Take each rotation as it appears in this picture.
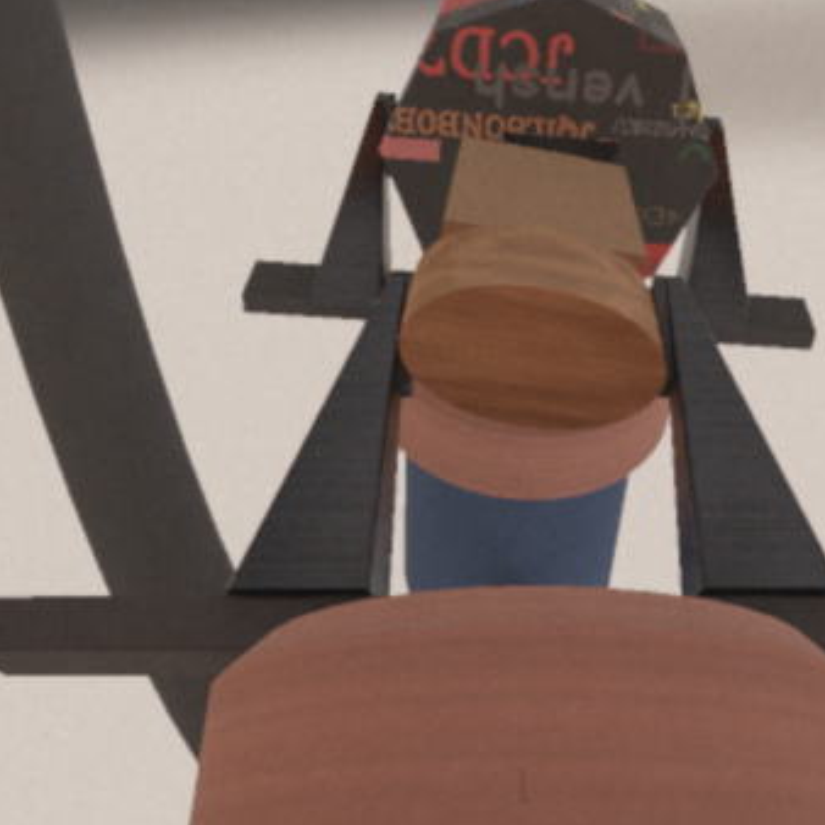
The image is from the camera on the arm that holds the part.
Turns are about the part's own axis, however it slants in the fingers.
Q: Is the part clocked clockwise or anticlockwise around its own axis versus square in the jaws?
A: clockwise
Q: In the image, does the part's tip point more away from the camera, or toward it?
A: away
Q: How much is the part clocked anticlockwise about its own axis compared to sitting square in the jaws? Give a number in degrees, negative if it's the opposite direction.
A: -11.5
